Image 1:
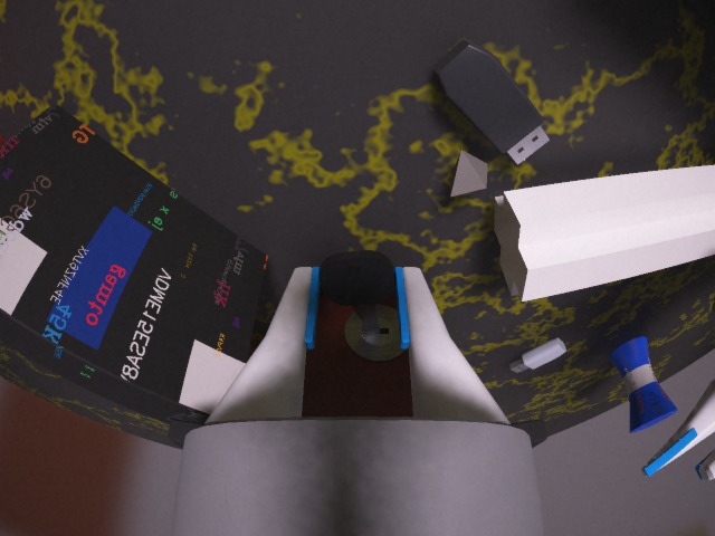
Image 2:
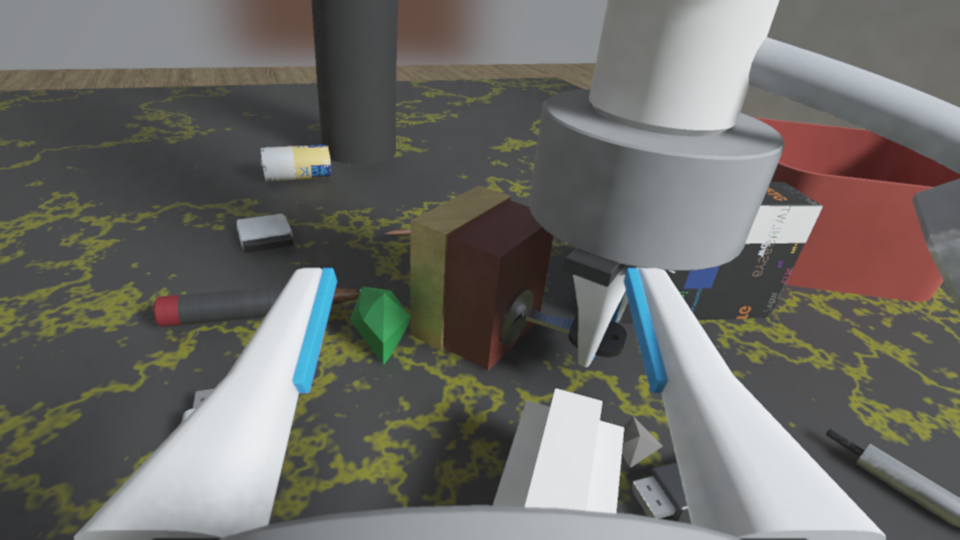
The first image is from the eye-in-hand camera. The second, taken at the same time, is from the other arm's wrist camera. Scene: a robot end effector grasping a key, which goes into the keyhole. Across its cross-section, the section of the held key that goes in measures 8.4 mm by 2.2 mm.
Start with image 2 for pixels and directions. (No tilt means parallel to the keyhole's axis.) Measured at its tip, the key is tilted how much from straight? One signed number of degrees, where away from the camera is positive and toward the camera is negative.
-8.8°
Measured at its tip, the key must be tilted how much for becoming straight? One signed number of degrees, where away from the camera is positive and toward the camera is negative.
+8.8°
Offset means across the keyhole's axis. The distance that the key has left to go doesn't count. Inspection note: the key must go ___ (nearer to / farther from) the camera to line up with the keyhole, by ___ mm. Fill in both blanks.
Nearer to, 1 mm
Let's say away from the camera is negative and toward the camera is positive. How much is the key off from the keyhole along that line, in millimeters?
-1 mm
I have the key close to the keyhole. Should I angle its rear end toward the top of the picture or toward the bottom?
Bottom
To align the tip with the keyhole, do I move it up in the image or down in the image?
Down
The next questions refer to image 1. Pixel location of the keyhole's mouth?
(378, 331)
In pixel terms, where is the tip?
(371, 334)
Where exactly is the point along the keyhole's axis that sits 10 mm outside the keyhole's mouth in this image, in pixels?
(380, 318)
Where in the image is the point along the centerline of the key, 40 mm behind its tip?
(356, 273)
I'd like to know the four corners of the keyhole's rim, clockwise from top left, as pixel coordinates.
(367, 328), (388, 328), (388, 334), (367, 334)
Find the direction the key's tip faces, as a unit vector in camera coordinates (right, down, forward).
[0.16, 0.66, 0.73]
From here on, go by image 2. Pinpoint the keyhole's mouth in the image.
(518, 317)
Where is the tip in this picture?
(522, 311)
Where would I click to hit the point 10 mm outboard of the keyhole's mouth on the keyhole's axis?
(536, 326)
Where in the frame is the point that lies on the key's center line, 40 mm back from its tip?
(605, 337)
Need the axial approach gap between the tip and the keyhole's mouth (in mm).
0 mm
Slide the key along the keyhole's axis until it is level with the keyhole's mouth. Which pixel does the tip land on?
(522, 311)
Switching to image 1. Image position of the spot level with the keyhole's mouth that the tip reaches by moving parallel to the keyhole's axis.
(370, 335)
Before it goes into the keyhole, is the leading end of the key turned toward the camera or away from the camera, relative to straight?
away
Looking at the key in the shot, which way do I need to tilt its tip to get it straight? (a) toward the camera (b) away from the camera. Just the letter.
a
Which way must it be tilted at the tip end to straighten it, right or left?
left
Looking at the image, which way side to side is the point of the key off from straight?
Right
